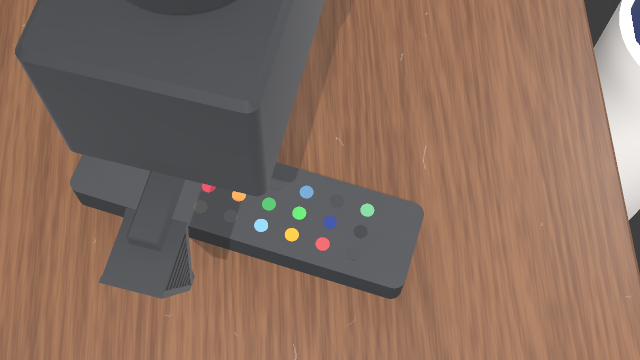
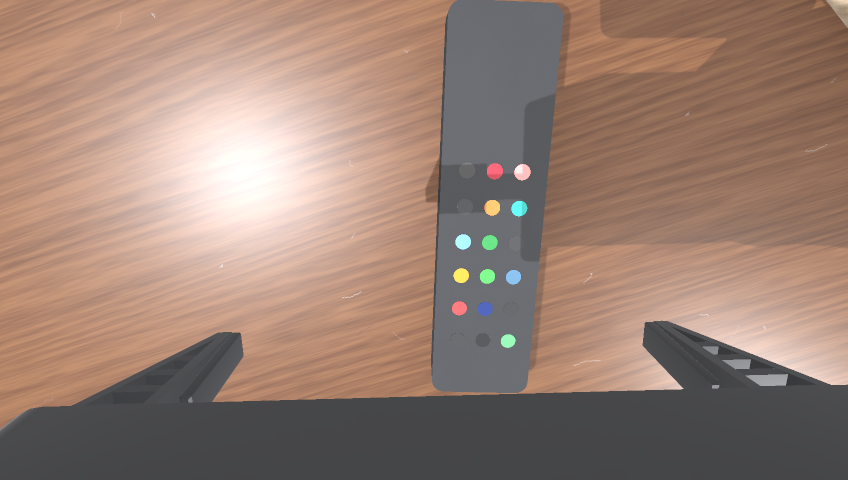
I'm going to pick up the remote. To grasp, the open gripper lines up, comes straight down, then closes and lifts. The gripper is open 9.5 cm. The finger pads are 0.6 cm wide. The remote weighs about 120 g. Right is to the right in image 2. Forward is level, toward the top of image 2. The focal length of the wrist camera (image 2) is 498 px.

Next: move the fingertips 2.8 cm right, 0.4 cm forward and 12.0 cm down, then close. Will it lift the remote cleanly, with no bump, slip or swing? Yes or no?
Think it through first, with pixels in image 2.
Open fingertips: [387, 218] and [590, 213]
Their height above the table: 0.6 cm
Way in: clear.
The fingers overlap it by 1.3 cm from their tips.
Width at the pads: 4.6 cm
Once gripped, the pads press on it head-on.
Weight: about 120 g
Center of mass: [488, 212], 0.3 cm horizontally from the middle of where it's gripped
The pads can hold that.
Answer: Yes

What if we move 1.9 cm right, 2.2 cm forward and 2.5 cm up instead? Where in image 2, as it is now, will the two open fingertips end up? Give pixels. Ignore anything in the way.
[290, 293] and [821, 280]

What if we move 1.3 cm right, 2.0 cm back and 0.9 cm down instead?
[310, 397] and [668, 387]
